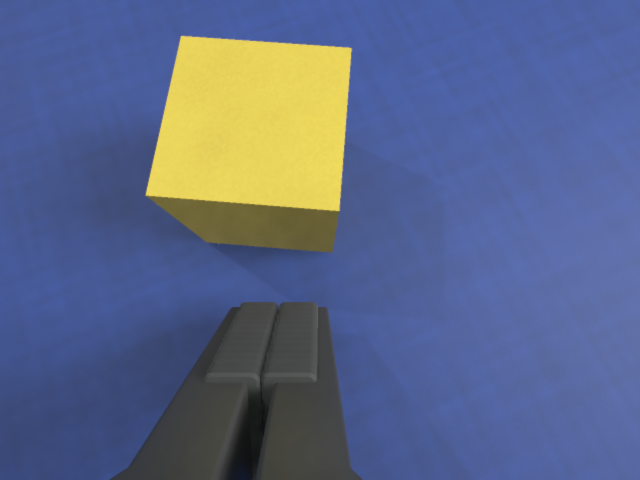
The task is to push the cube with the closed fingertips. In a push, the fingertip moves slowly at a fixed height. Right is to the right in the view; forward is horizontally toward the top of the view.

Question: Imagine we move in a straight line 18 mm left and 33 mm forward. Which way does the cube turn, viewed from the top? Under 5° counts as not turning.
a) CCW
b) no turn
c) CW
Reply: c
